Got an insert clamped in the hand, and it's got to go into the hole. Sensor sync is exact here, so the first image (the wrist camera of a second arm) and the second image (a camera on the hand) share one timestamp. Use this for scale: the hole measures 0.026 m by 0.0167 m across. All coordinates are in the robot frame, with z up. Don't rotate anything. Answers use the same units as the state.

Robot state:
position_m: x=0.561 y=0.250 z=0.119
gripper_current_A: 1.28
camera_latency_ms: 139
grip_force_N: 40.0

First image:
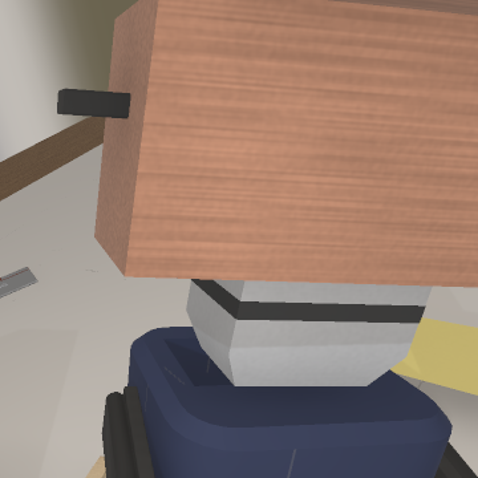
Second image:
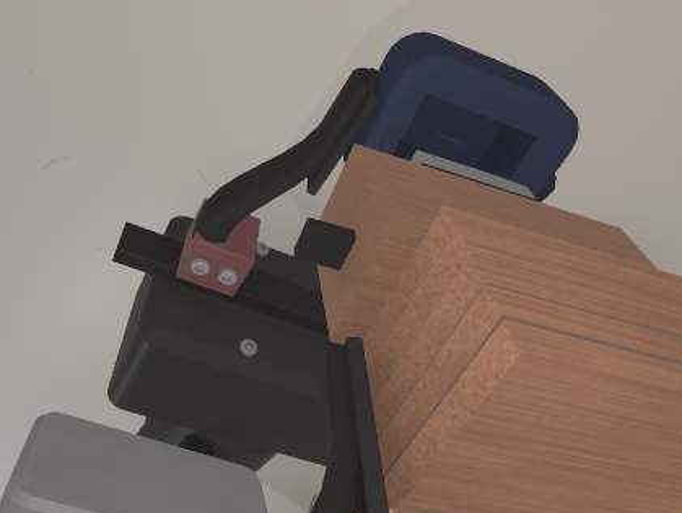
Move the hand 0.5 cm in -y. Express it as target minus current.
x=0.000 y=-0.005 z=0.000
